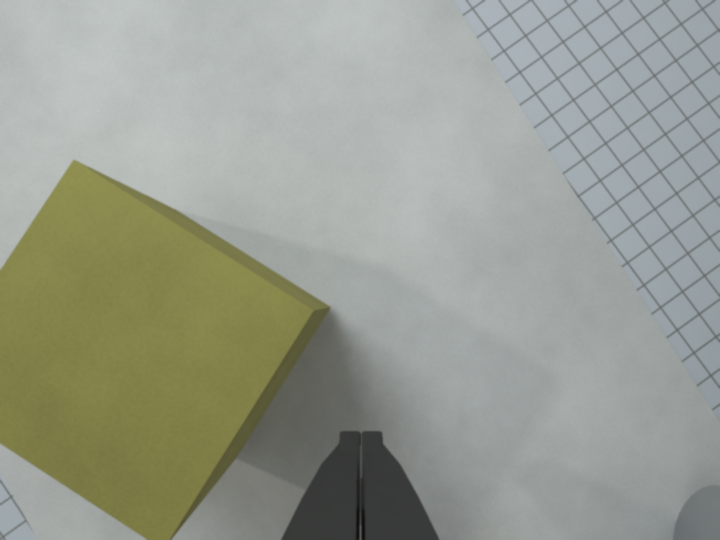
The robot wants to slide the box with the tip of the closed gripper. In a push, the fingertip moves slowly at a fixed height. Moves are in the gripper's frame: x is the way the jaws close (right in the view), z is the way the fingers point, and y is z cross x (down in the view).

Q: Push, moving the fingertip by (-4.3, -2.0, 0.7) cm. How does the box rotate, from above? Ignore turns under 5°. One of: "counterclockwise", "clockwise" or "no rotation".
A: no rotation

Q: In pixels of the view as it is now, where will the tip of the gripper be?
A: (219, 373)
